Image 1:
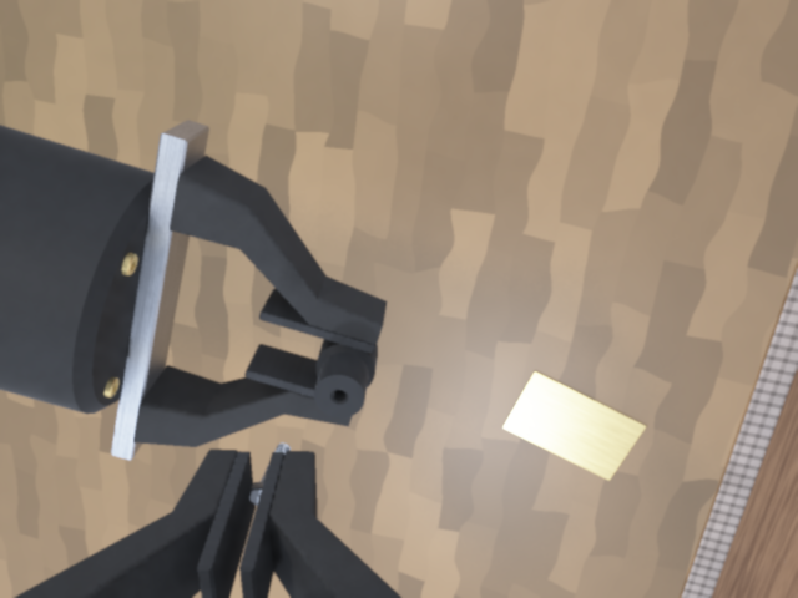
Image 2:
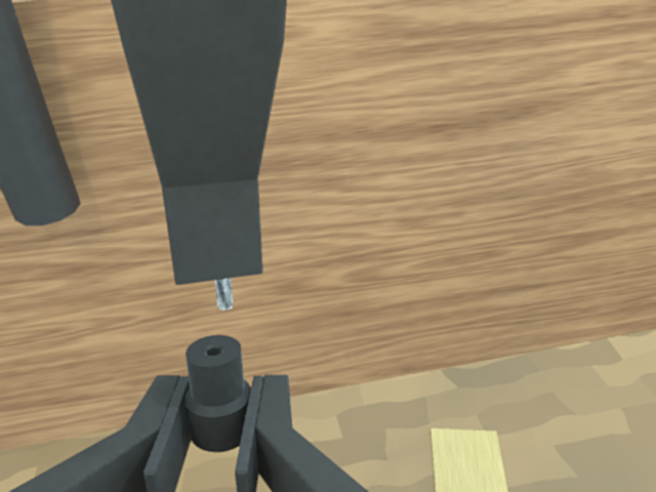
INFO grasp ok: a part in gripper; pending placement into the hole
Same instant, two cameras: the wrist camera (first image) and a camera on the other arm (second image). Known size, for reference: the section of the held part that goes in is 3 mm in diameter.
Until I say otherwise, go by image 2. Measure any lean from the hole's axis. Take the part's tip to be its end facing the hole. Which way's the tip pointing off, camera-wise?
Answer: Away from the camera.
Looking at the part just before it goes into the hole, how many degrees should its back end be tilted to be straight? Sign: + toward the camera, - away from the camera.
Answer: -5°
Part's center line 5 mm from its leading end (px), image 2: [223, 284]
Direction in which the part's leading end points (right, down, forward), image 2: [-0.02, 0.87, 0.49]
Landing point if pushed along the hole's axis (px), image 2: [231, 375]
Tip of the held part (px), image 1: [283, 448]
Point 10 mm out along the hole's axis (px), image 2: [209, 311]
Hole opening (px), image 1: [339, 396]
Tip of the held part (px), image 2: [225, 306]
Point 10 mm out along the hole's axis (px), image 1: [333, 421]
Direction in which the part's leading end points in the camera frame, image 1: [0.13, -0.42, 0.90]
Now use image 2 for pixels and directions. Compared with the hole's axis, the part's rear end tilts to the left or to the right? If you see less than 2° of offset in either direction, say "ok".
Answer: ok
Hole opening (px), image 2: [213, 350]
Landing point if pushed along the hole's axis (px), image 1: [297, 405]
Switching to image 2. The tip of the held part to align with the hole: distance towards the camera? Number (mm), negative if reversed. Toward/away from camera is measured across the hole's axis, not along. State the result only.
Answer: -9.9
